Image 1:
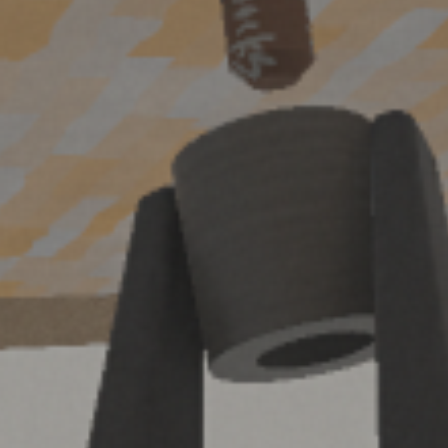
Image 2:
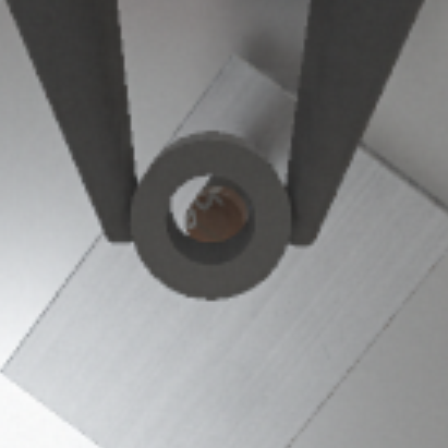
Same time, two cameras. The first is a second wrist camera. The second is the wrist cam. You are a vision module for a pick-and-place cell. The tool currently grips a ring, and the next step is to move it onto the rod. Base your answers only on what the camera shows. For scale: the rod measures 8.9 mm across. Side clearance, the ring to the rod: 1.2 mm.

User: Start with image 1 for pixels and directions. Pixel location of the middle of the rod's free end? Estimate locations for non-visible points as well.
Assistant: x=274, y=82
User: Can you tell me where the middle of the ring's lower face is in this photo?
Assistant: x=273, y=149
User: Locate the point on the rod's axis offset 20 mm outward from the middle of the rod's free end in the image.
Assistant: x=298, y=274
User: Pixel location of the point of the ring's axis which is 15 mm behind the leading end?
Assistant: x=303, y=295
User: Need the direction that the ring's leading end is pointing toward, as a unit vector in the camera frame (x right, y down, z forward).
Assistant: [-0.19, -0.93, 0.31]
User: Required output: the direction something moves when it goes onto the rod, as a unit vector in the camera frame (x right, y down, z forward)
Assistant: [-0.12, -0.97, 0.22]
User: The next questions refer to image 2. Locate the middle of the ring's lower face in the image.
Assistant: x=211, y=202
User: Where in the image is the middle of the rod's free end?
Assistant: x=212, y=224
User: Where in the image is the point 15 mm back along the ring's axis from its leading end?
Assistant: x=210, y=215
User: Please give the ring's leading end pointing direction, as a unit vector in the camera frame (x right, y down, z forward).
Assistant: [0.01, -0.11, 0.99]
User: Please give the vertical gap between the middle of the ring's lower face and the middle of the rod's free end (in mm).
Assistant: 8.3
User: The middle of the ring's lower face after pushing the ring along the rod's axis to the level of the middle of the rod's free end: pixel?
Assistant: x=217, y=193
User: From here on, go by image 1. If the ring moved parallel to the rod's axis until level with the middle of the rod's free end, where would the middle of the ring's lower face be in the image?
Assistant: x=263, y=69
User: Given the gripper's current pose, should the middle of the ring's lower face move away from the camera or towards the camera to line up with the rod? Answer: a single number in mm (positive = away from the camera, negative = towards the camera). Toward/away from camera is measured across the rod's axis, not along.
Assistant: +4.7
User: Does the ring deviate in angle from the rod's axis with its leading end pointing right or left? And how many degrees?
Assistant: 5° left
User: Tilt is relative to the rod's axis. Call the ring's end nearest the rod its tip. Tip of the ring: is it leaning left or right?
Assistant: Left.
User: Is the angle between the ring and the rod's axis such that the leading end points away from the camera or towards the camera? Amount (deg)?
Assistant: 5° away
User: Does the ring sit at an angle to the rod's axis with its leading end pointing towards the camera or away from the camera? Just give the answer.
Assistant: Away
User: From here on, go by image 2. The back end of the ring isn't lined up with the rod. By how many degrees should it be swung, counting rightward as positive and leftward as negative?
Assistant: -6°
